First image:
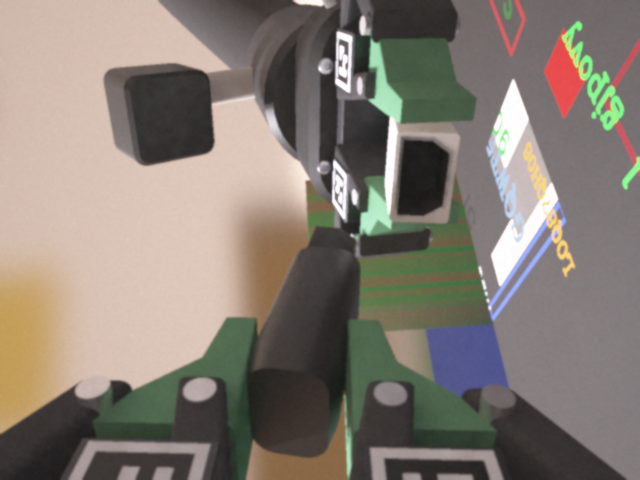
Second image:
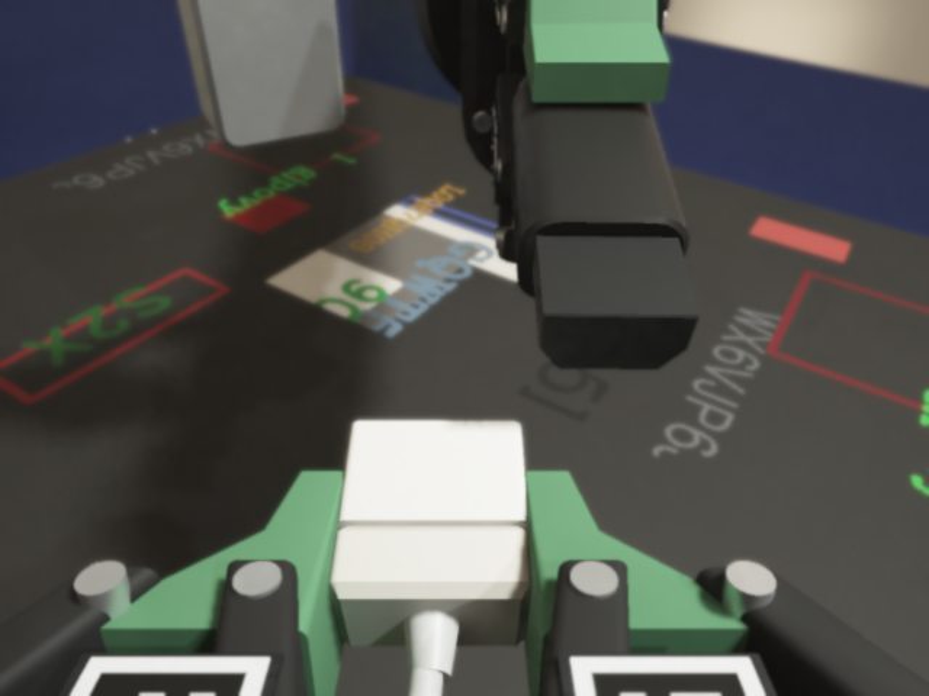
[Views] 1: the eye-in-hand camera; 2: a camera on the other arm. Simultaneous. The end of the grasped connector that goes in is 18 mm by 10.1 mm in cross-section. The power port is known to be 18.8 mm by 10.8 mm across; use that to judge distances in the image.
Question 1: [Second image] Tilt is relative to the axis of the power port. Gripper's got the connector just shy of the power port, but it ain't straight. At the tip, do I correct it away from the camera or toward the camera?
Toward

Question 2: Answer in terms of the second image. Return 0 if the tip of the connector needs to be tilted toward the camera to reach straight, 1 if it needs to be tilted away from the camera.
0

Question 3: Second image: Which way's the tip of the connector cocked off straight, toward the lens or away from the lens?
Away

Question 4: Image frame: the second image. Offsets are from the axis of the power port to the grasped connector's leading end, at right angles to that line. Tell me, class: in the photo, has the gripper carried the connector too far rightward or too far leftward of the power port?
It has carried it too far rightward.

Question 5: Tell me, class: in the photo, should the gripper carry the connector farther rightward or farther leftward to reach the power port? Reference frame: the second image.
It should carry it farther leftward.

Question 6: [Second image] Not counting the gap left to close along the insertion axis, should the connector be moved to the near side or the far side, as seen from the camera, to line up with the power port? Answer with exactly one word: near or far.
far

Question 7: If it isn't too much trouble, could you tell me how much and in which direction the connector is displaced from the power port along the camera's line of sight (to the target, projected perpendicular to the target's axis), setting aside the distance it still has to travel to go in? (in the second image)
17.5 mm toward the camera
